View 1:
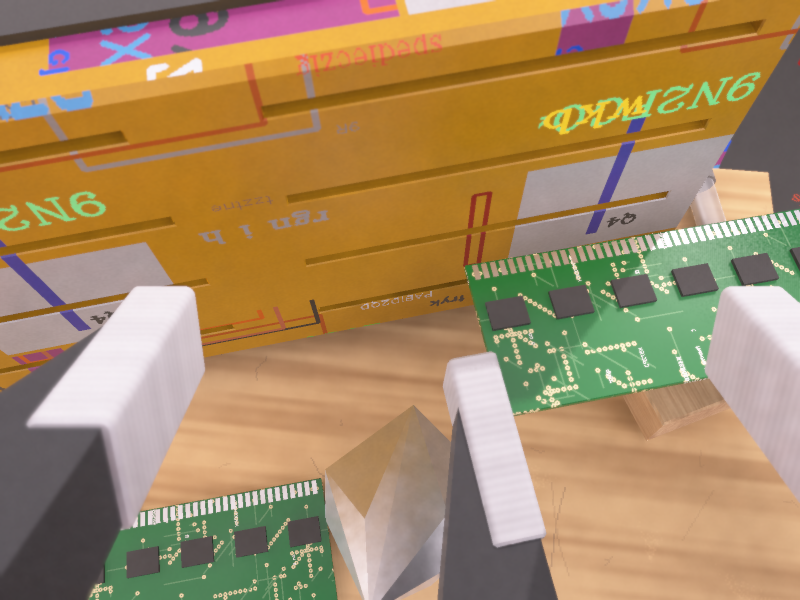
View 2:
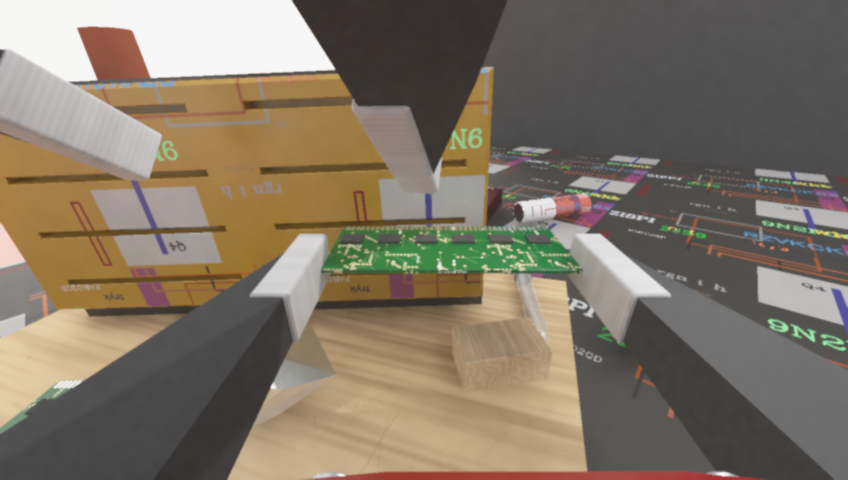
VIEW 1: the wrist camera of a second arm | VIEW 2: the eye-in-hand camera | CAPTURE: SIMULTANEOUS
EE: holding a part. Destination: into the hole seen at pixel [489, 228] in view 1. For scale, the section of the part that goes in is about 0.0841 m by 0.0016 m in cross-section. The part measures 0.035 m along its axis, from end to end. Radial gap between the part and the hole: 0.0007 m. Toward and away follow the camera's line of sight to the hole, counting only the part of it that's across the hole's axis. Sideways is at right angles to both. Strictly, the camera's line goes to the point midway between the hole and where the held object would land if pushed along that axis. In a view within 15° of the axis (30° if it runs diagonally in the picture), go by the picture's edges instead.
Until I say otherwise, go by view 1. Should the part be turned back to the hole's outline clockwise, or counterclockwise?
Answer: counterclockwise

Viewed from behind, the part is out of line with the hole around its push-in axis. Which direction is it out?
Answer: Clockwise

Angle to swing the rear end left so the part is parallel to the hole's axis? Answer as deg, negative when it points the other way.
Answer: 0

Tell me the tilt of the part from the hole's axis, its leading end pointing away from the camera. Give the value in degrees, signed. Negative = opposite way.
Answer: 0

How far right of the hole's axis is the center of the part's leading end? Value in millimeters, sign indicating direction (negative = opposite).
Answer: 32

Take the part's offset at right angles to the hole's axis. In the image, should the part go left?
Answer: Yes

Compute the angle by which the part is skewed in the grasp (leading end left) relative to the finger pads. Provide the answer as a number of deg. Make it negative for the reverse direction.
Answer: 0
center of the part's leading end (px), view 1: x=645, y=236
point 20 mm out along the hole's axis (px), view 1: x=513, y=305
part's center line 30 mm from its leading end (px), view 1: x=694, y=358
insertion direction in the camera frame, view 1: [-0.20, -0.88, 0.43]
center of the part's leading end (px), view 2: x=445, y=228
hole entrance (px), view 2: x=369, y=223
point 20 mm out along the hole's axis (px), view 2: x=361, y=243
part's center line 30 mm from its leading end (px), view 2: x=450, y=264
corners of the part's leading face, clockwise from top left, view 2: x=349, y=226, x=542, y=226, x=541, y=229, x=349, y=229
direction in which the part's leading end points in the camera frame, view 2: [0.00, -0.44, 0.90]
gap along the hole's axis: 10 mm
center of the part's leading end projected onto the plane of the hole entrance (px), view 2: x=444, y=219
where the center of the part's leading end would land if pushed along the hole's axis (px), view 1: x=630, y=199

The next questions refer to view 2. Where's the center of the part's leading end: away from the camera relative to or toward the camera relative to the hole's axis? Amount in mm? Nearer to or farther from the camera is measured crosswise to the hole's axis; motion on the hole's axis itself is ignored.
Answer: toward, 7 mm
